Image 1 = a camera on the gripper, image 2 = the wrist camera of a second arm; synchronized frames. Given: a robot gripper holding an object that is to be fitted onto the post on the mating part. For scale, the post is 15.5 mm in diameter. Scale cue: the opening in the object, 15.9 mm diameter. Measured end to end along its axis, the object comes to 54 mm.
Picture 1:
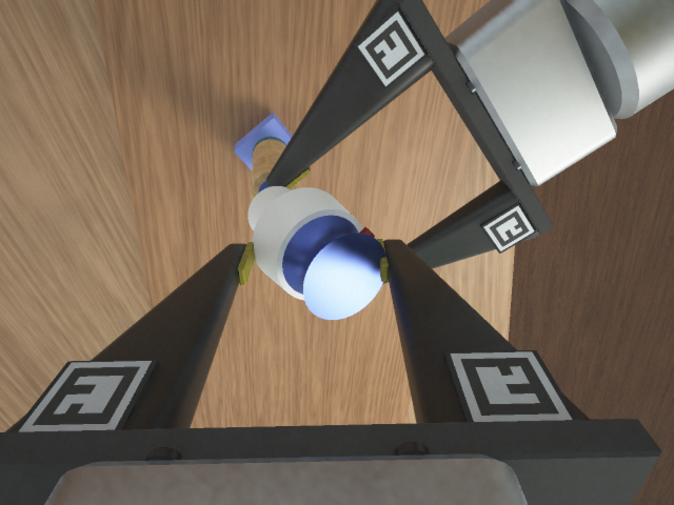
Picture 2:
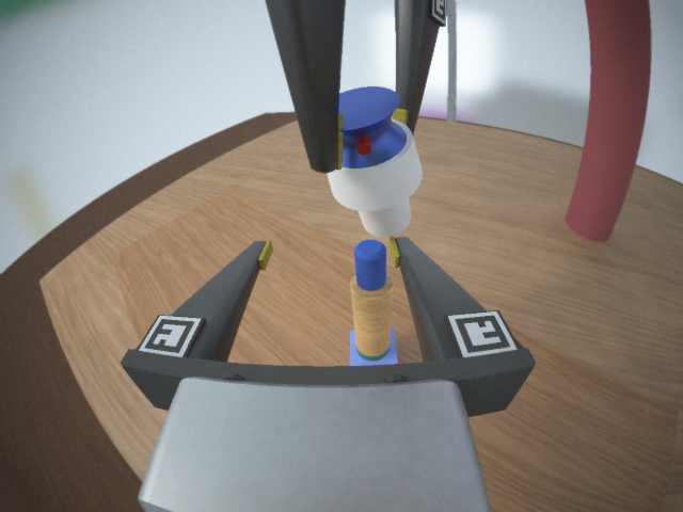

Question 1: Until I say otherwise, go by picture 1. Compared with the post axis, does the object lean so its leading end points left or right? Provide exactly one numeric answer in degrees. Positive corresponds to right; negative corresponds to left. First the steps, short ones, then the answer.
Leading end at (274, 212)
50 mm back along its center line: (340, 271)
If it were straight, that would be at (280, 287)
The difference has a component of 61.3 px right
At about 3.58 px/mm, that's 61.3 / 3.58 = 17.1 mm
Its rear end leans asin(17.1 / 50) = 20° that way, so its leading end points left
So: -20

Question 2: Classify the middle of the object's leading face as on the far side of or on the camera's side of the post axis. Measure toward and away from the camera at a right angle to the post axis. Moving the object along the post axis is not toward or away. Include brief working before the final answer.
Picture 1: leading end at (274, 212), post at (276, 213)
Picture 2: leading end at (386, 217), post at (370, 246)
Let g be the gap along the axis, d the offset away from picture 1's camera, and s the offset to the right in picture 1
s ≈ -0.8 mm
In picture 1 it looks -0.4 mm out along the axis: 0.41 g + 0.91 d + 0.01 s = -0.4
In picture 2 it looks 11.9 mm out along the axis: 0.79 g + 0.36 d - 0.49 s = 11.9
Solving: g = 18.6 mm, d = -8.8 mm
So: Camera's side

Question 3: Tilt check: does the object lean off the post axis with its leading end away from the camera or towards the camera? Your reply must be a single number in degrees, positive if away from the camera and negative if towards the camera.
2
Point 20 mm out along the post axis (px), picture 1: (278, 234)
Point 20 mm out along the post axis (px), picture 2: (368, 209)
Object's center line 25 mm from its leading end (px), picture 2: (375, 174)
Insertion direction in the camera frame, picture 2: [0.08, 0.79, 0.61]
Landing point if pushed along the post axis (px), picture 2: (386, 251)
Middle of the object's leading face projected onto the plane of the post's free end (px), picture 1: (273, 194)

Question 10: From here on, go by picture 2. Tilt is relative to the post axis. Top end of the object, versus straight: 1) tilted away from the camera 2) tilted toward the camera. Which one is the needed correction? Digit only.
1

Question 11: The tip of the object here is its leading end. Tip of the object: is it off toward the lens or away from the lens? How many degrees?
Away from the lens, 18°
